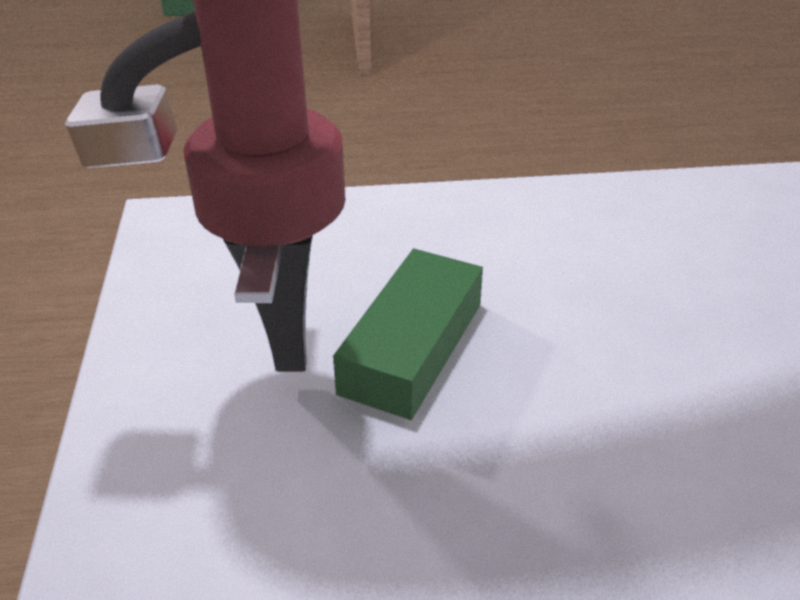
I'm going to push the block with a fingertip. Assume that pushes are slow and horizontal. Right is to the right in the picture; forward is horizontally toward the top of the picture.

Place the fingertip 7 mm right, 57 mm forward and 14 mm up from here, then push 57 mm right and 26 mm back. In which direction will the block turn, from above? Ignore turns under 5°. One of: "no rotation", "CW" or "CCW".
no rotation
